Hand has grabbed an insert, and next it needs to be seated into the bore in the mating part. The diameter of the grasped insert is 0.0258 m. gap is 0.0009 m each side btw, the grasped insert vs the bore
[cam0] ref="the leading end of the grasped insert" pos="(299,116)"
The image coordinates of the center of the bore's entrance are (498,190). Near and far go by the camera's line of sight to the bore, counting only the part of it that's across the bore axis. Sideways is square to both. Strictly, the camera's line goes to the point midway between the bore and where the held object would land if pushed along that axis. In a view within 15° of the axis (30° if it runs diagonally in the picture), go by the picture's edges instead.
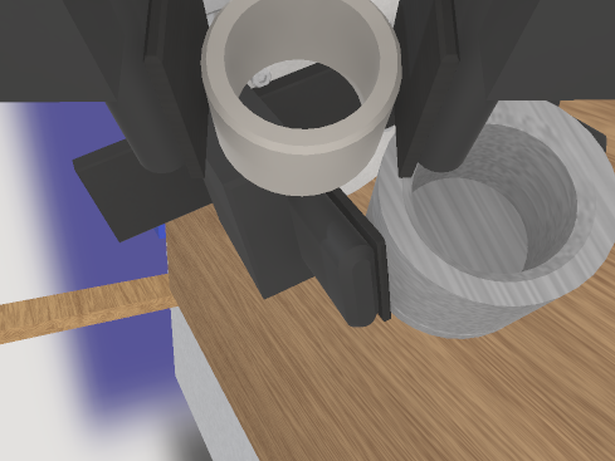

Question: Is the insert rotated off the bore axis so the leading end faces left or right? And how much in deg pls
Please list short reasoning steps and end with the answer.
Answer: Leading end at (299,116)
10 mm back along its center line: (301,77)
If it were straight, that would be at (298,72)
The difference has a component of 4.2 px right
At about 7.31 px/mm, that's 4.2 / 7.31 = 0.6 mm
Its back end leans asin(0.6 / 10) = 3° that way, so its leading end points left
So: left, 3°
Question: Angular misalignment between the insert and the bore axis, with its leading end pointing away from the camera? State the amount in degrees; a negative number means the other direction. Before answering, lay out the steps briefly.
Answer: Leading end at (299,116)
10 mm back along its center line: (301,77)
If it were straight, that would be at (298,72)
The difference has a component of 3.8 px toward the camera
At about 6.47 px/mm, that's 3.8 / 6.47 = 0.6 mm
Its back end leans asin(0.6 / 10) = 3° that way, so its leading end points away from the camera
So: +3
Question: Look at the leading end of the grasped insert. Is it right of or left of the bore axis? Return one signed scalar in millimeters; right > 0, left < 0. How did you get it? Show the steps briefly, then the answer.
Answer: Leading end at (299,116), bore at (498,190)
Gap along the axis ≈ 8.0 mm
Pushed straight in, it lands at (299,145)
Its miss has a component of 202.7 px left
Scale that way ≈ 6.06 px/mm
Offset = 202.7 / 6.06 = 33.4 mm
So: -33.4
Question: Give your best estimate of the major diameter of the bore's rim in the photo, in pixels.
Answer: 172 px
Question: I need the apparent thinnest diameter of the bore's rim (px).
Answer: 148 px
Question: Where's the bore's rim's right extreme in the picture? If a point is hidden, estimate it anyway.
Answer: (581,216)
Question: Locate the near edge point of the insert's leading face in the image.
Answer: (268,190)
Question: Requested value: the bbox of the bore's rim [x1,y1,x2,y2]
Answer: [414, 117, 583, 269]
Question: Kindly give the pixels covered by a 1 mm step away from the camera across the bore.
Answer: 5.4
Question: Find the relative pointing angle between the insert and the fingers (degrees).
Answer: 5°
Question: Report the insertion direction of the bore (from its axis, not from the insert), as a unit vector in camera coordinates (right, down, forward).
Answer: [0.01, 0.27, 0.96]
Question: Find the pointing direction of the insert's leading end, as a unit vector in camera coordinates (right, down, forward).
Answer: [-0.03, 0.20, 0.98]
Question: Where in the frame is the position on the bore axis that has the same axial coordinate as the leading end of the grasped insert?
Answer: (518,165)
